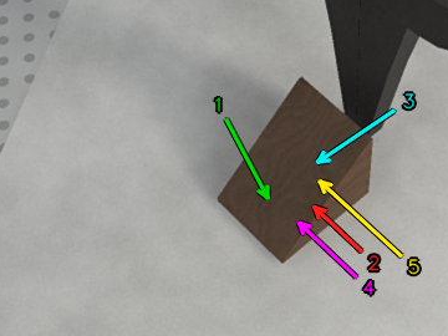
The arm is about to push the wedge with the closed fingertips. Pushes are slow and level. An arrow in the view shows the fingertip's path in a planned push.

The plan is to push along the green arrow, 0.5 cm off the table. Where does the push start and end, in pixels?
From (226, 120) to (267, 197)

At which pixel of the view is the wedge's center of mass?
(305, 169)

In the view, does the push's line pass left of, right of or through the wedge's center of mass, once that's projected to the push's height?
Left of it

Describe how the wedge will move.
It slides, and turns counterclockwise by about 35° (seen from above).
